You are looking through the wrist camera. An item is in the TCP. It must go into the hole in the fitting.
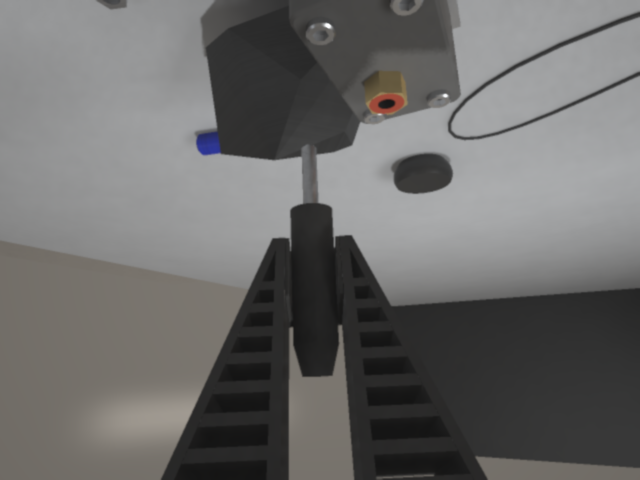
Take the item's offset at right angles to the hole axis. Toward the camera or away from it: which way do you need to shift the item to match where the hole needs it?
Toward
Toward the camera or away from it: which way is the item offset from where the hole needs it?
Away
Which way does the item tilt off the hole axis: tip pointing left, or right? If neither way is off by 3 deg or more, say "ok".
ok
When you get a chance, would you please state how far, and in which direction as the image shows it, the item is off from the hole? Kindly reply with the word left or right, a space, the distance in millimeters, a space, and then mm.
left 20.6 mm
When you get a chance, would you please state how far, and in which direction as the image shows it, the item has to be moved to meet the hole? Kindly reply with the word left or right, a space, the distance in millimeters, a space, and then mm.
right 20.6 mm
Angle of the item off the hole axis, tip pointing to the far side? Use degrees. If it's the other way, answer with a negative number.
1
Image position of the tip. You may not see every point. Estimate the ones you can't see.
(308,146)
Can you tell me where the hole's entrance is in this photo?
(386,103)
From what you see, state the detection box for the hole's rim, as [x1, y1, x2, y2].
[377, 98, 395, 108]
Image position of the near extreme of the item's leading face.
(308,144)
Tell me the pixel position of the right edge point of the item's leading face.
(314,146)
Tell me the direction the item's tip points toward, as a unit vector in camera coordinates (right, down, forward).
[-0.04, -0.96, 0.27]
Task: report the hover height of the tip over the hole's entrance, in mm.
6.1
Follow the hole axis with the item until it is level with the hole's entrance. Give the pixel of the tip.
(308,126)
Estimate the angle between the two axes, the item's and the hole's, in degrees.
1
